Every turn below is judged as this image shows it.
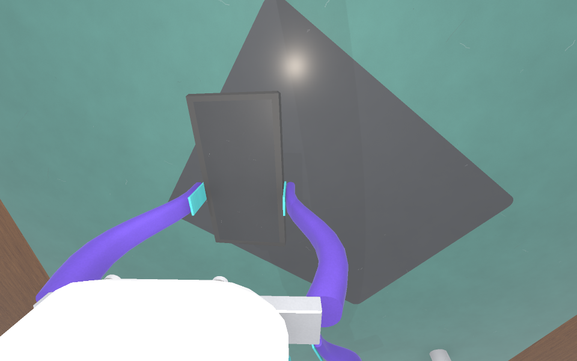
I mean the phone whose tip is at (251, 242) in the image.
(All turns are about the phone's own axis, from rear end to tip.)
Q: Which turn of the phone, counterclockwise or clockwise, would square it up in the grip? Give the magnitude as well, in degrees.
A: Counterclockwise, 5°
